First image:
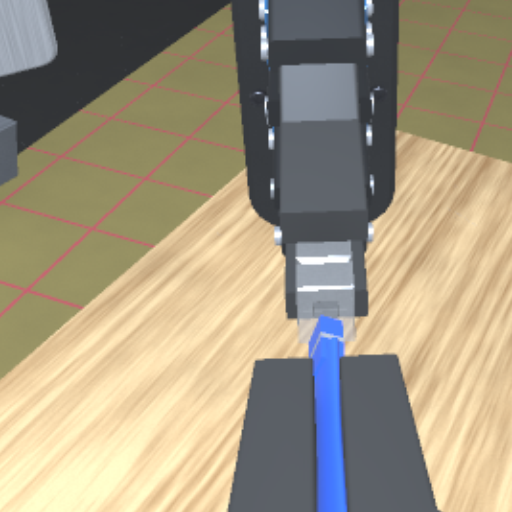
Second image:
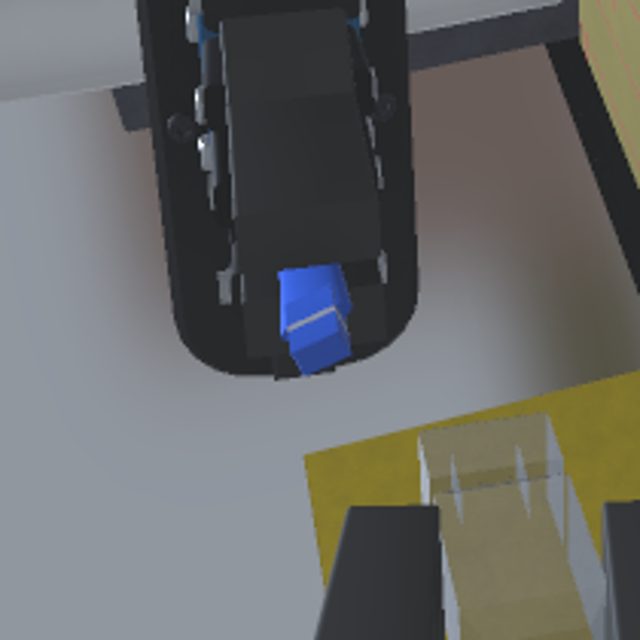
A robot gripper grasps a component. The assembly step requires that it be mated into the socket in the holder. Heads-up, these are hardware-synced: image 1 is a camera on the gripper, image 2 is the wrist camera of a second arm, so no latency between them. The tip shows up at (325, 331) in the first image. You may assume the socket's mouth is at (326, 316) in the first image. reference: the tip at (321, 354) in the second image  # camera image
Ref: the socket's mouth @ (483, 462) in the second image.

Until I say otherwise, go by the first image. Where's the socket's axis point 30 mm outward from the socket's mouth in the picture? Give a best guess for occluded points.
(331, 455)
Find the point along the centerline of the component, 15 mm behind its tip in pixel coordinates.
(328, 408)
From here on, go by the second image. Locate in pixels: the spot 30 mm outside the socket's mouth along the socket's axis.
(433, 285)
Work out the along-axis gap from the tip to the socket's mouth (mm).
19.7 mm
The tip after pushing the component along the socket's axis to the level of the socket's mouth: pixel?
(339, 482)
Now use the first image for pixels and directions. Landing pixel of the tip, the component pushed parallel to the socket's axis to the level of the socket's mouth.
(322, 251)
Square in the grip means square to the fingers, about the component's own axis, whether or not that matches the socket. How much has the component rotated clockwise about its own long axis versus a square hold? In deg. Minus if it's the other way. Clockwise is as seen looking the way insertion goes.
21.0
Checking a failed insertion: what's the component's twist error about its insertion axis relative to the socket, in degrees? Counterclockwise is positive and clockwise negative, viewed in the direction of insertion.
-21.0°
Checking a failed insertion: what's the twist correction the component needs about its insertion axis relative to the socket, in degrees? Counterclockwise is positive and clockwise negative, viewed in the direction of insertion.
21.0°
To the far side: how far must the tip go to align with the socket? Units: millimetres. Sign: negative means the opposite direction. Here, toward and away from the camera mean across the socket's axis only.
13.4
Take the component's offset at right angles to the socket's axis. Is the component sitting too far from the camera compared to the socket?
No
